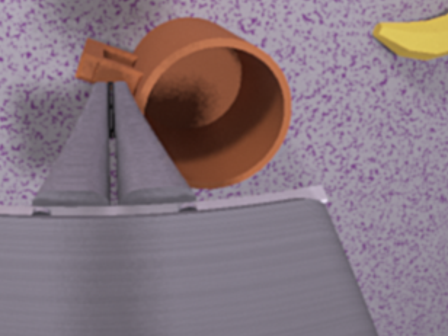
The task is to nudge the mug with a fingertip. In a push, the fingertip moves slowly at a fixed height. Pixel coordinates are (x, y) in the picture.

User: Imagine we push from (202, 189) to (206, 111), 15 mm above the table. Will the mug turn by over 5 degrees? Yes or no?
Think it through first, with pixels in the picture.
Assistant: In the picture, it goes mostly up.
The center of mass is at (186, 87). Projected to the push's height, it's at (181, 79).
The push's line passes right of the center of mass.
Pushing up, right of the center of mass, turns it counterclockwise.
Answer: Yes
